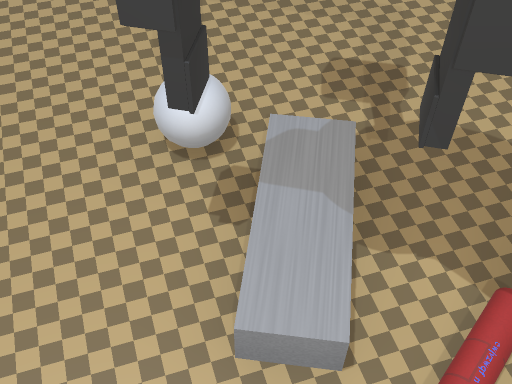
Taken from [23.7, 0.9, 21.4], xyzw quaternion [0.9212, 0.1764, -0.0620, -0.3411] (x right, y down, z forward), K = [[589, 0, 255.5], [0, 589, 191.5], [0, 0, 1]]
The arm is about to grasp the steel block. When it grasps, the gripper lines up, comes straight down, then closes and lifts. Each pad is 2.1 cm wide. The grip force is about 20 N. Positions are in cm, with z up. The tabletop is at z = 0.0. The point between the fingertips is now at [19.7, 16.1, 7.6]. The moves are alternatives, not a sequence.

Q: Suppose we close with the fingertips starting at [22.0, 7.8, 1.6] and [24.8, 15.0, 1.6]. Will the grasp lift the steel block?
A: No

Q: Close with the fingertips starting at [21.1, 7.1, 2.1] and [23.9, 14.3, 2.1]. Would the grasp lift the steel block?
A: No.

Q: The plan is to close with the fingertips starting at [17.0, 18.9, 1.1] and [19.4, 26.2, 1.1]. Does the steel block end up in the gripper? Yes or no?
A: No

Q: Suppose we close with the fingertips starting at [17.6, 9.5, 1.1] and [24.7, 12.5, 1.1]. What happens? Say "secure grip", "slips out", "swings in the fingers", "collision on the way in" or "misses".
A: swings in the fingers
